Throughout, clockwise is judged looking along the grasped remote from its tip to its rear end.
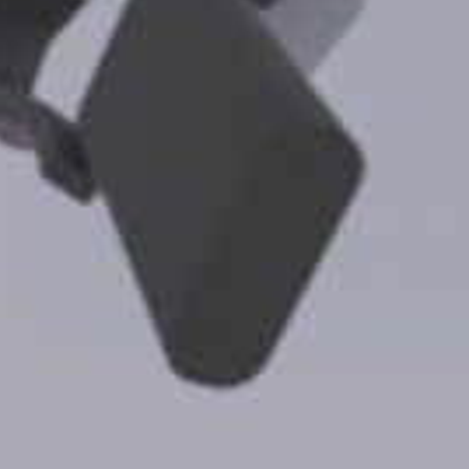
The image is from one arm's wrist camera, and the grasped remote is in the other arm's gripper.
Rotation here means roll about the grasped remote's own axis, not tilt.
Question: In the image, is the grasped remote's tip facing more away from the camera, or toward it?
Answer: toward

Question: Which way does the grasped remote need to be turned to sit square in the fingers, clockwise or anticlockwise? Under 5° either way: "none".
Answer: clockwise

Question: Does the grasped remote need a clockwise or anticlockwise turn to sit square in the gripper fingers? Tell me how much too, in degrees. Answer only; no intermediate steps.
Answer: clockwise, 17°
